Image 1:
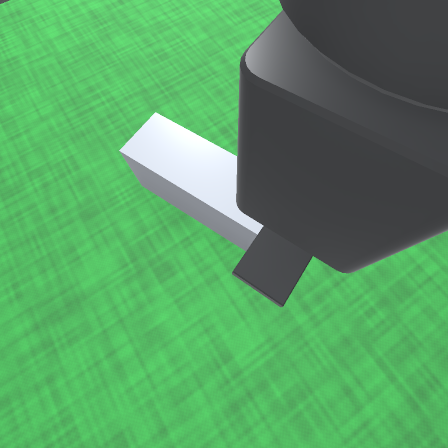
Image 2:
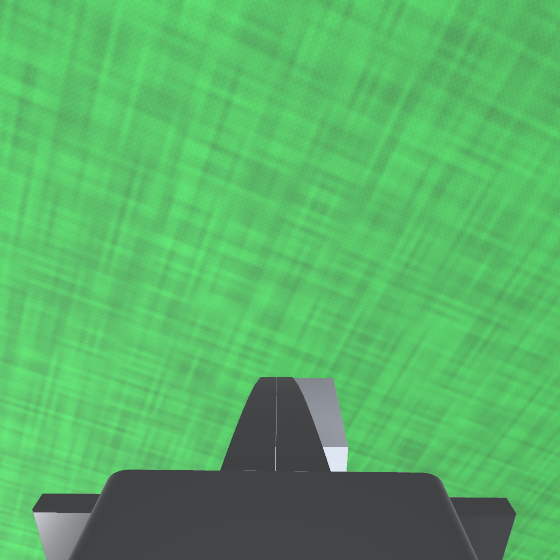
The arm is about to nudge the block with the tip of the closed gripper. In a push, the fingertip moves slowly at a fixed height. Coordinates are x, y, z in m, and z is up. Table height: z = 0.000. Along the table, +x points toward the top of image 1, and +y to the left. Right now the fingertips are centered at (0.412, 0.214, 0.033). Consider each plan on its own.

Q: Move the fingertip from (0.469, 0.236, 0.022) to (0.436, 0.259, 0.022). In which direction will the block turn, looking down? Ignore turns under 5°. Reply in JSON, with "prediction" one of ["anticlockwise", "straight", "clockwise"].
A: {"prediction": "clockwise"}

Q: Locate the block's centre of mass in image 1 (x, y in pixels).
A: (205, 185)

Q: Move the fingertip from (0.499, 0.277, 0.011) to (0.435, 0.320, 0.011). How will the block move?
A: It slides, and turns counterclockwise by about 55° (seen from above).

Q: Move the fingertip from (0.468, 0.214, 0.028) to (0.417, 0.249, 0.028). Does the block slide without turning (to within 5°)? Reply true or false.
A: false

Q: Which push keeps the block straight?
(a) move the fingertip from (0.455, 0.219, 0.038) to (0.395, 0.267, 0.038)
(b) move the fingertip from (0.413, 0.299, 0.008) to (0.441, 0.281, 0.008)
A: (b)

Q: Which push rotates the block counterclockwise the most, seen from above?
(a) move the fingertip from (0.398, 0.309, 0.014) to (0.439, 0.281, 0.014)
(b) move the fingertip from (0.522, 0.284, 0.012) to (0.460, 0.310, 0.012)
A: (b)

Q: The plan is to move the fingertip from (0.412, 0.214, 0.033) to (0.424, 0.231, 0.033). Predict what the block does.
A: It slides along with almost no turn.

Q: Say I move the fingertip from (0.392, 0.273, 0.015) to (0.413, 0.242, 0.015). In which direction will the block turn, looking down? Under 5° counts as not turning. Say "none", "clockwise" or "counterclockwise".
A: counterclockwise

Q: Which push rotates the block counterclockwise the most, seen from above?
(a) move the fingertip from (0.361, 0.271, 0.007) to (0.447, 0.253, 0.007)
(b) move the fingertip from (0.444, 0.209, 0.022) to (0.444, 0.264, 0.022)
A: (a)
